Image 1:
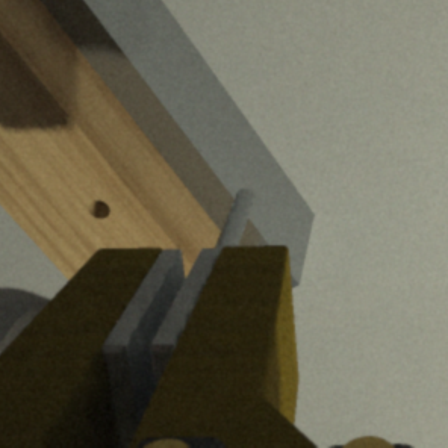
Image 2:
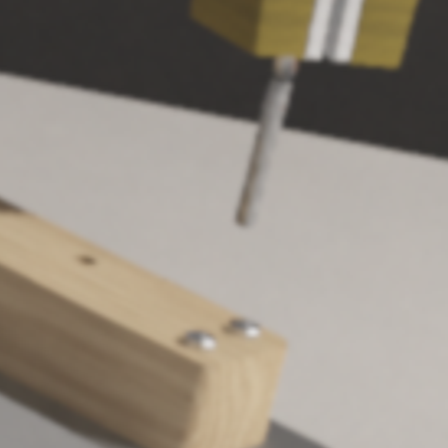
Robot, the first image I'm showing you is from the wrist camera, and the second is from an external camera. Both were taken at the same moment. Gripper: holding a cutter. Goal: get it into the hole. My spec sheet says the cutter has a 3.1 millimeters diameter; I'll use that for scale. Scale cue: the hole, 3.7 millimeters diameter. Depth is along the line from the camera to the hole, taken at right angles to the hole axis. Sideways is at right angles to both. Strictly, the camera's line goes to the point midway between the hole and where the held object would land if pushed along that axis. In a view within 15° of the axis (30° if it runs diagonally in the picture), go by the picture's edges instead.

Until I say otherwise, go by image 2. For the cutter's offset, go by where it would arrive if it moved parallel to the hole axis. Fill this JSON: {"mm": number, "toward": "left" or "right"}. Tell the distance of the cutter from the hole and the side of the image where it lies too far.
{"mm": 20.7, "toward": "right"}

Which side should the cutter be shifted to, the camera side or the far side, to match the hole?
The camera side, 18.0 mm.

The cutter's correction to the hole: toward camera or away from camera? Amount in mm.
Toward camera, 18.0 mm.

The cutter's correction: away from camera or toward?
Toward the camera.
